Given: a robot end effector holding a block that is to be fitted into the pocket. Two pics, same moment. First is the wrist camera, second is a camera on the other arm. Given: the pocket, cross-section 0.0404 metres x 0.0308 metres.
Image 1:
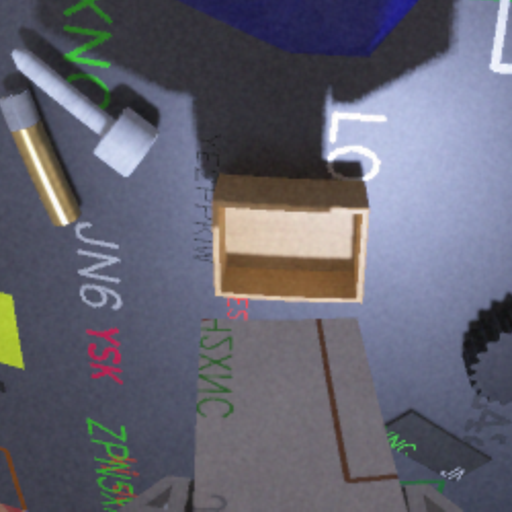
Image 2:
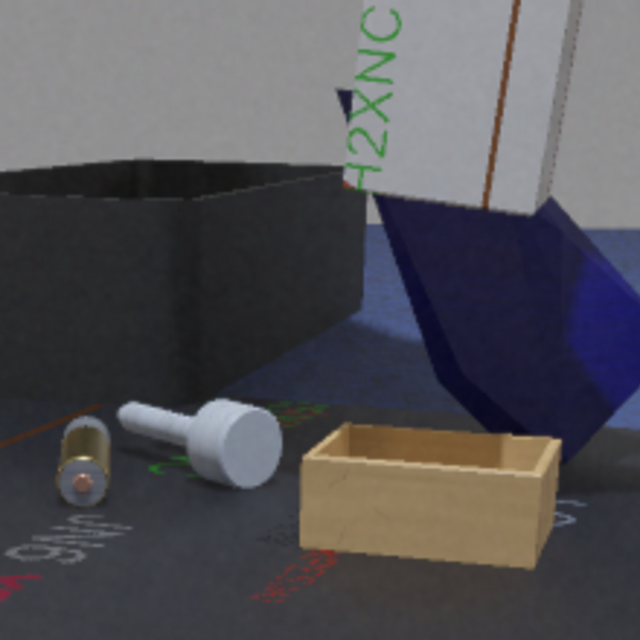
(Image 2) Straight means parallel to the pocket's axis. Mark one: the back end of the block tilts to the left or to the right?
right
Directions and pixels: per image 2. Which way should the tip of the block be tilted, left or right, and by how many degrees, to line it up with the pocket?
Right, 5 degrees
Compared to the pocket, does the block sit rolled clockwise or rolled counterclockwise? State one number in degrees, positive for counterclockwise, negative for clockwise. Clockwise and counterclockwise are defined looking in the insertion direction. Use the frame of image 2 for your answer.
0
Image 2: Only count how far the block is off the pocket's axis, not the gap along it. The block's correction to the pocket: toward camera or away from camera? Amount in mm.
Toward camera, 1.4 mm.
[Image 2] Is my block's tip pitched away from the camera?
Yes.
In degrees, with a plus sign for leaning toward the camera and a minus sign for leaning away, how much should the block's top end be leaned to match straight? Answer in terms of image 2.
-5°
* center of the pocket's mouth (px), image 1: (289, 256)
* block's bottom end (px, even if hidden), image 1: (279, 354)
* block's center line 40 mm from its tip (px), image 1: (294, 494)
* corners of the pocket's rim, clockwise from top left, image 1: (218, 206), (362, 213), (356, 298), (220, 292)
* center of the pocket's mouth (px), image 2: (436, 447)
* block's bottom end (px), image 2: (448, 195)
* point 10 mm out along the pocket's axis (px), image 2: (439, 394)
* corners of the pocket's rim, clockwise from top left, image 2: (314, 454), (350, 425), (550, 439), (533, 471)
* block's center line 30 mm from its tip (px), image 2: (474, 11)
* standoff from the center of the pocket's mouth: 45.1 mm
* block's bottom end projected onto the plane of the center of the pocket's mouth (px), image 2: (432, 445)
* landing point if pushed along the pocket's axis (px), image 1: (286, 252)
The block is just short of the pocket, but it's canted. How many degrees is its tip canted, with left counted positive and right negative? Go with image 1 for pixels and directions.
+6°
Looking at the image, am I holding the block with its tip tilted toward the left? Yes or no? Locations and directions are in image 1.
Yes
